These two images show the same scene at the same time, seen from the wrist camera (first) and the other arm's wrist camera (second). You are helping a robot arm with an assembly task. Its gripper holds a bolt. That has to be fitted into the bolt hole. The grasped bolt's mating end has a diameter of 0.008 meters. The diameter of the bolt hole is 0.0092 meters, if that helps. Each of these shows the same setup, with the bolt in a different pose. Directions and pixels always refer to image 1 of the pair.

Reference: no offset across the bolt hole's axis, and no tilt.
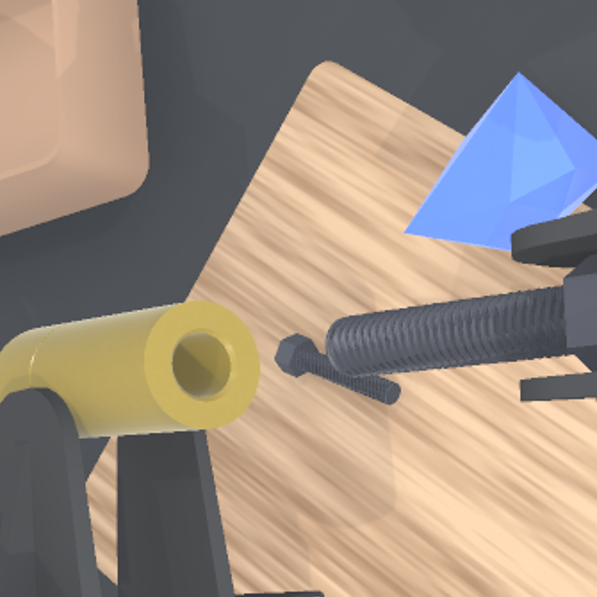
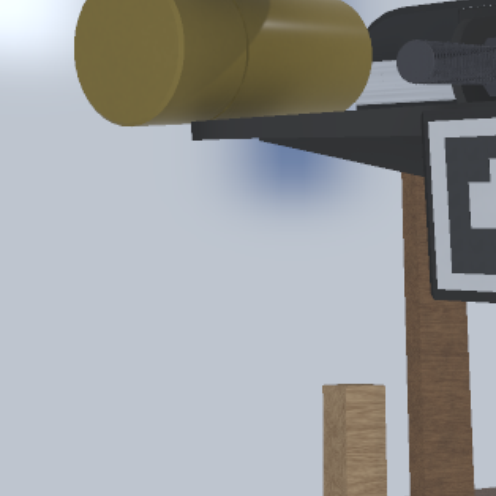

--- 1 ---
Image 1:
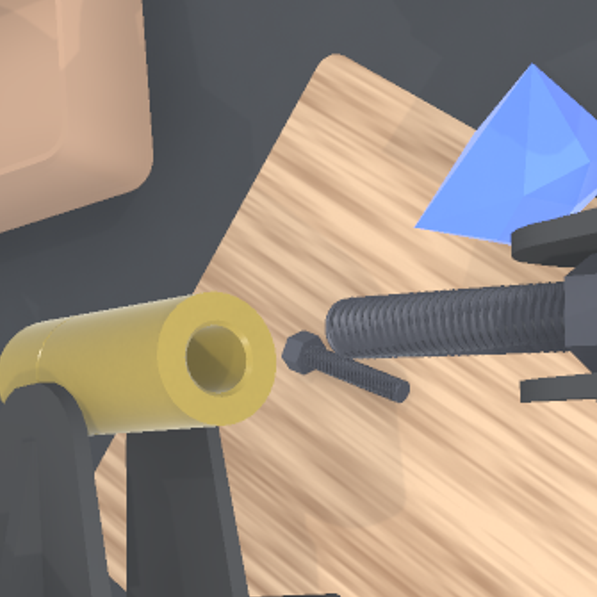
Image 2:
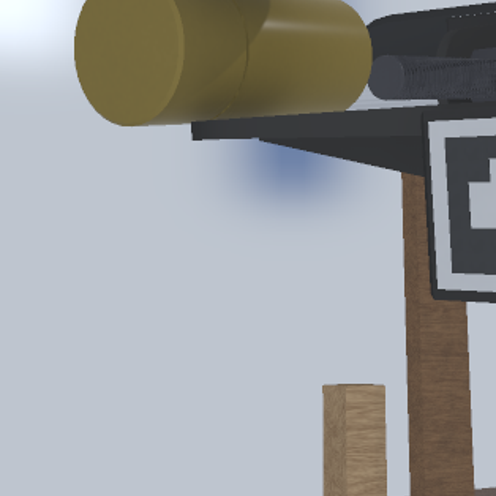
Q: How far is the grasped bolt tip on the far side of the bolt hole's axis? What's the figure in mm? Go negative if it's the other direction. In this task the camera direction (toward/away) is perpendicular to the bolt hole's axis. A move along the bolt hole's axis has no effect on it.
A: 3.0
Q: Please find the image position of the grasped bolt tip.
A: [347, 328]
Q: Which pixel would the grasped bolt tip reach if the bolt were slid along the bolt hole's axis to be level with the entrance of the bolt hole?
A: [236, 343]
